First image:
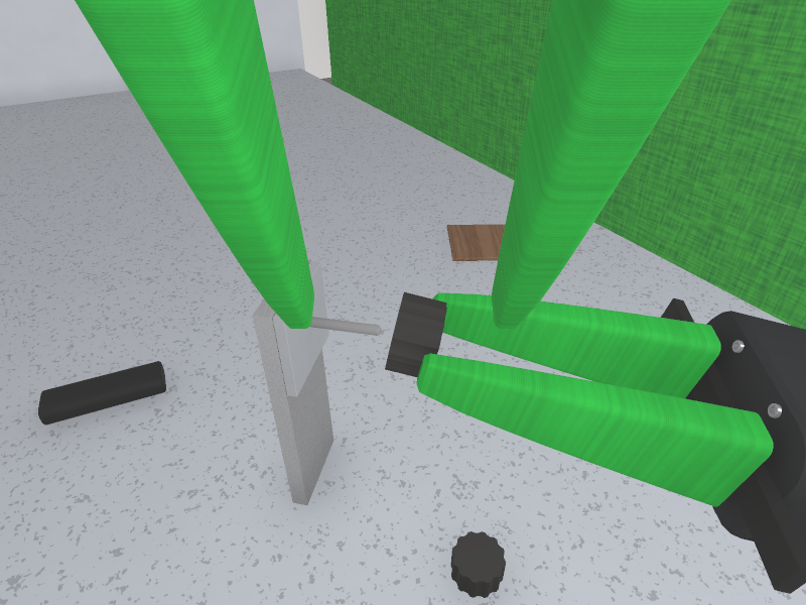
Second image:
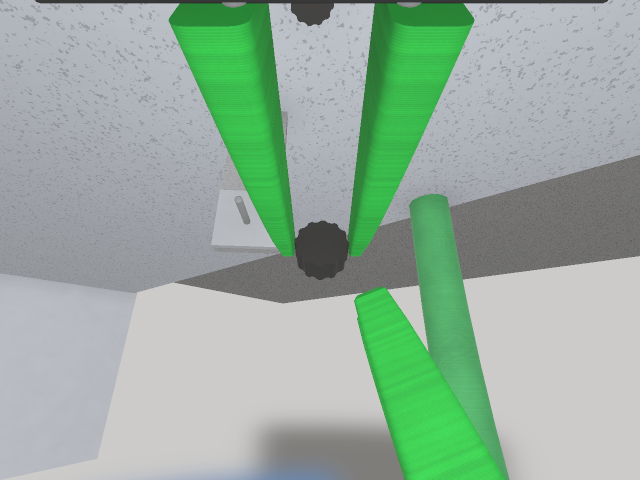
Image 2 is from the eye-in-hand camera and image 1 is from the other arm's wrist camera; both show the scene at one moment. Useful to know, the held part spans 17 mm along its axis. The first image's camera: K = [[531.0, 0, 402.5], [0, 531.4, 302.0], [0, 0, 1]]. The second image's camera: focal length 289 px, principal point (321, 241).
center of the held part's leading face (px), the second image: (321, 257)
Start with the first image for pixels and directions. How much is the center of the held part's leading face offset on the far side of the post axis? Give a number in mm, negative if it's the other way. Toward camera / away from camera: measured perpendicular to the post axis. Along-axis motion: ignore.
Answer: -79.3
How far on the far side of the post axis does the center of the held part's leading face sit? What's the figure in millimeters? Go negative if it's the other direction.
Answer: -79.3
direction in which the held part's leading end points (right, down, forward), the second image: [0.00, 0.55, 0.83]
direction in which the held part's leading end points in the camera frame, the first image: [-0.97, -0.24, -0.01]
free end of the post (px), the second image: (238, 198)
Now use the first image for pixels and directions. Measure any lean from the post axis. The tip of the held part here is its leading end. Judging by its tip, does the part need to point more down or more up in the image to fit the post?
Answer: down
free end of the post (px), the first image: (380, 330)
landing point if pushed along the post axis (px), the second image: (319, 267)
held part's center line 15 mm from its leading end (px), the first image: (431, 339)
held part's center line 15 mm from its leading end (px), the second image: (321, 244)
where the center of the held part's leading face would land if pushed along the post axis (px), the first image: (339, 323)
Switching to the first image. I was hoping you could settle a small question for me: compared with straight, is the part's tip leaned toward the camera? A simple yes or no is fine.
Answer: Yes
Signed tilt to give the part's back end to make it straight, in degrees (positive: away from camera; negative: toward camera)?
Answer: -11.2°
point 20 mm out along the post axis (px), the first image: (416, 335)
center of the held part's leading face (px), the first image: (394, 330)
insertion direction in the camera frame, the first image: [-0.98, -0.12, 0.17]
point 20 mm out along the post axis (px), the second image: (232, 183)
